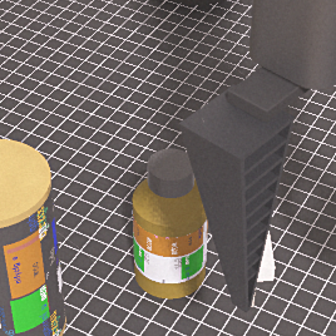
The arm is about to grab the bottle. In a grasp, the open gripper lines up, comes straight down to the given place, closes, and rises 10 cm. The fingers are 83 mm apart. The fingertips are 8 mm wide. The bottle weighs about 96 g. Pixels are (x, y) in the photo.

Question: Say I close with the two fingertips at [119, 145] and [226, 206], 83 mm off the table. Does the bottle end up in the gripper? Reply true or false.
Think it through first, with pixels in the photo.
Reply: Way in: clear.
The fingers overlap it by 12 mm from their tips.
Width at the pads: 27 mm
Once gripped, the pads press on it head-on.
Weight: about 96 g
Center of mass: [170, 228], 2 mm horizontally from the middle of where it's gripped
The pads can hold that.
Answer: true
